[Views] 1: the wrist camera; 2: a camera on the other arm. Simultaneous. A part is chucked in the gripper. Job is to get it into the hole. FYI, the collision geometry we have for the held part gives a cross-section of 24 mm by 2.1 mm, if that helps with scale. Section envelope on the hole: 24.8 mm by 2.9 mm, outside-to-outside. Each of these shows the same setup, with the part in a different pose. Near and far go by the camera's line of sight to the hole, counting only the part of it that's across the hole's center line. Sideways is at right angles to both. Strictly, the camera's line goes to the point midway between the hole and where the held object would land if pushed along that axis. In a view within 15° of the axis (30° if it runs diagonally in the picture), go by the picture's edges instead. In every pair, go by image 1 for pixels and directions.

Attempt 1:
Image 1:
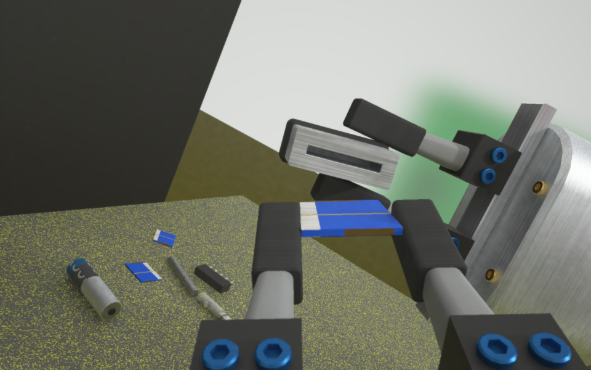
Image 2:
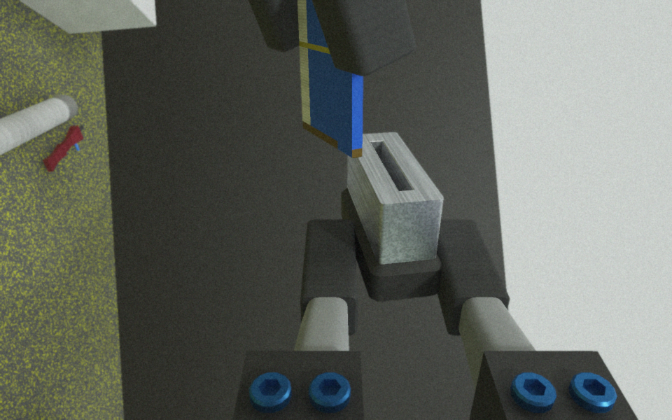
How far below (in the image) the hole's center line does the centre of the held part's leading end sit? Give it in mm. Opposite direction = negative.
12.8
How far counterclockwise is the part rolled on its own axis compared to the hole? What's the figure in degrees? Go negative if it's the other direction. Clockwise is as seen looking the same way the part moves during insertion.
16
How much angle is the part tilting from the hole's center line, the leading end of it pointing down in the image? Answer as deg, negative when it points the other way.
2
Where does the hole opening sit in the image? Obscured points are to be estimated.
(344, 159)

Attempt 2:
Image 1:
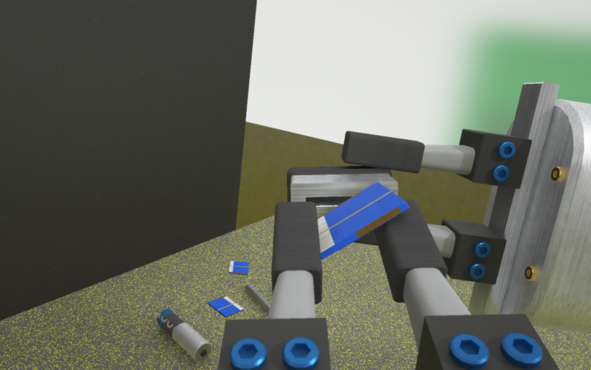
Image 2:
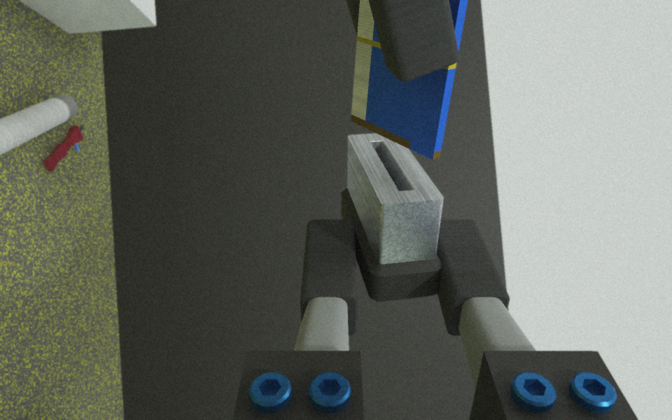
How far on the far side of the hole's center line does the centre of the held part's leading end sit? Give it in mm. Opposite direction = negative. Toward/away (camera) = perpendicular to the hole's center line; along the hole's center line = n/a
-0.3
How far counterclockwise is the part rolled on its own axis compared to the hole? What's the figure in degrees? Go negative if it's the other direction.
30
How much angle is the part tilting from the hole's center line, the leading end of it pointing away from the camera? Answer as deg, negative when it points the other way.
2
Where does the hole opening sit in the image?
(344, 201)

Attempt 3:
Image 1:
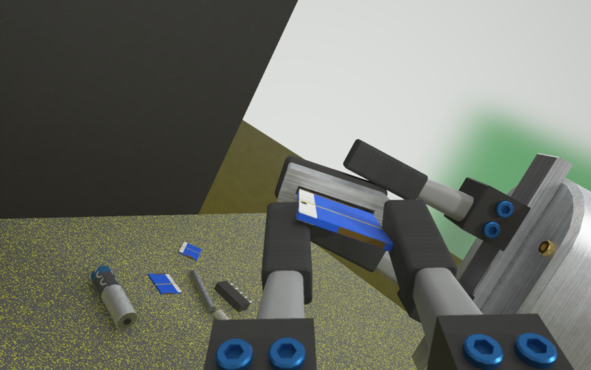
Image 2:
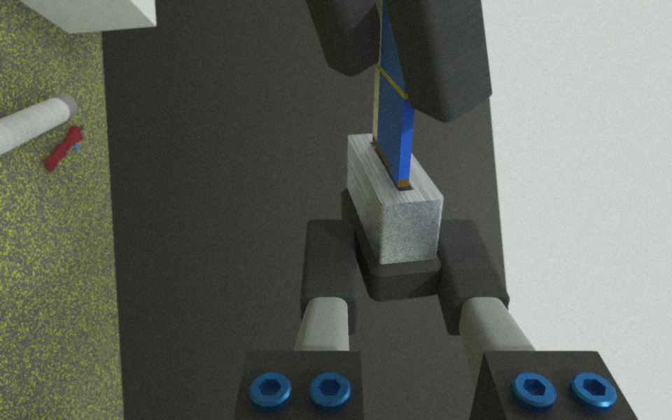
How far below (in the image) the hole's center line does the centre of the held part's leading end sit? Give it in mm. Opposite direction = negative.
0.3
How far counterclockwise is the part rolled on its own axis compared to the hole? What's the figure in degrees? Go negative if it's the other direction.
-1
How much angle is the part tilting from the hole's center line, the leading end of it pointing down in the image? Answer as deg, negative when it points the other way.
0
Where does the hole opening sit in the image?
(335, 203)

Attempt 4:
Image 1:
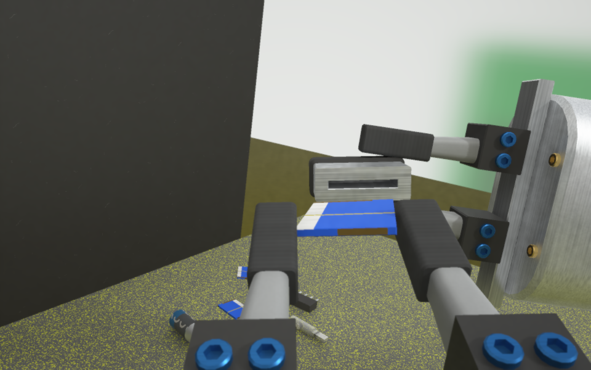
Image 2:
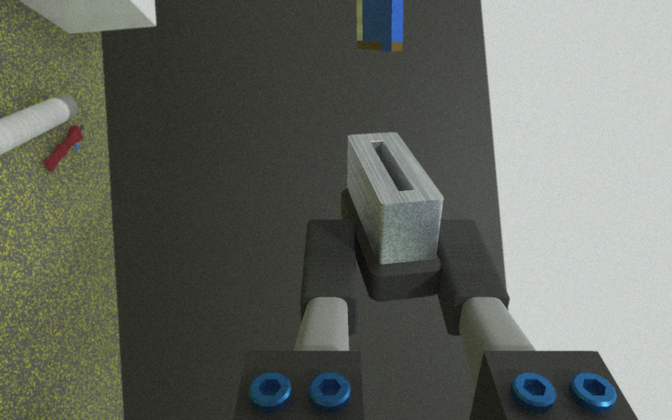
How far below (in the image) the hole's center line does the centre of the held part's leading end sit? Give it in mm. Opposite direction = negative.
2.3
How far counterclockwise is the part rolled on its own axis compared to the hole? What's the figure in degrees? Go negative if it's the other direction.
3
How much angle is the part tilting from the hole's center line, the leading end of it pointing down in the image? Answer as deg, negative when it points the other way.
0
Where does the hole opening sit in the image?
(363, 184)

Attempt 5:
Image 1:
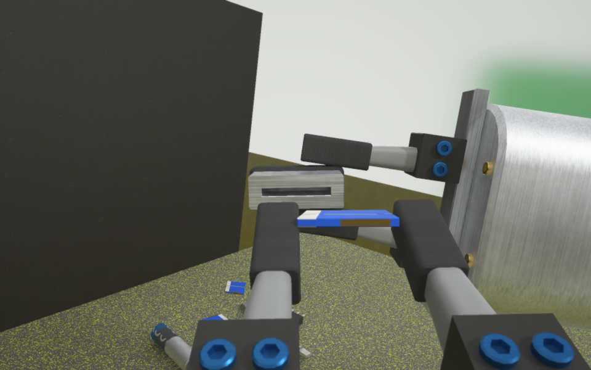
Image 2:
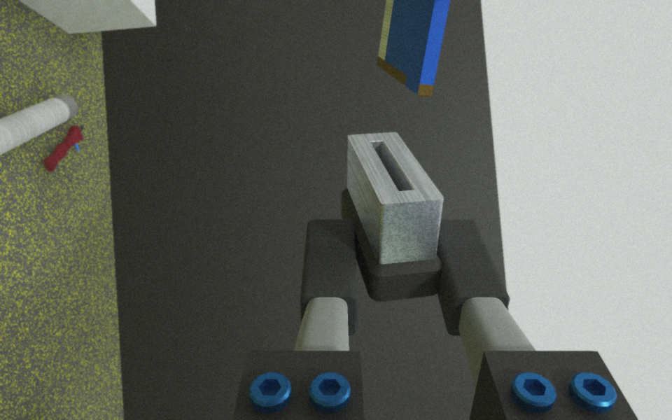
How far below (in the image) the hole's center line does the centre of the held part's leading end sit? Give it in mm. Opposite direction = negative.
3.3
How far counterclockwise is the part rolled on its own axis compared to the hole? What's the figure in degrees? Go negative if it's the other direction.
0
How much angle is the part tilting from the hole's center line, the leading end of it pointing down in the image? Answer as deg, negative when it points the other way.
7
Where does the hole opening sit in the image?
(296, 191)

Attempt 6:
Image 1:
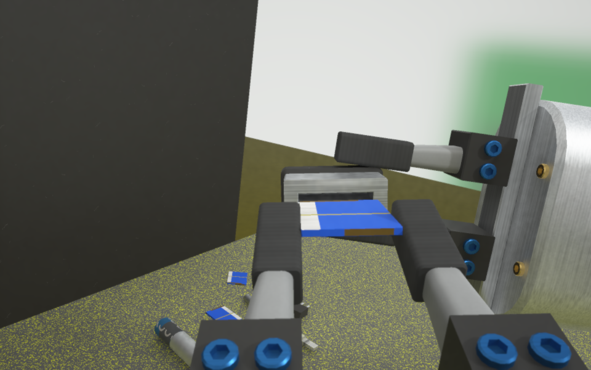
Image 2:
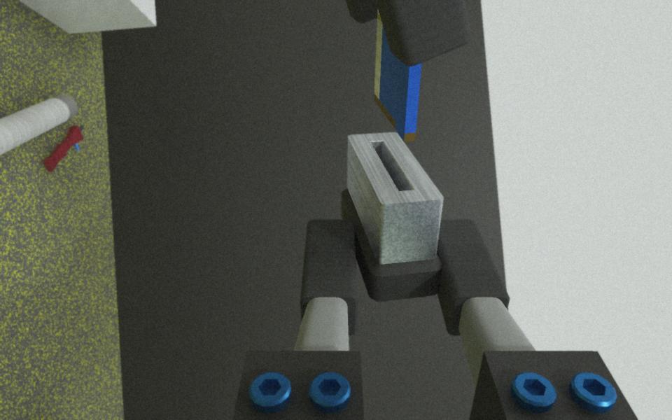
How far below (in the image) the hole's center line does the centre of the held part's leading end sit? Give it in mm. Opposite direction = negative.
0.0
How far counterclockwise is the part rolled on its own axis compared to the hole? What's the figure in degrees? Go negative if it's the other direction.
0
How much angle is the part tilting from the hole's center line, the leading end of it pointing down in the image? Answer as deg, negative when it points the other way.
0
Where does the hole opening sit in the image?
(335, 197)
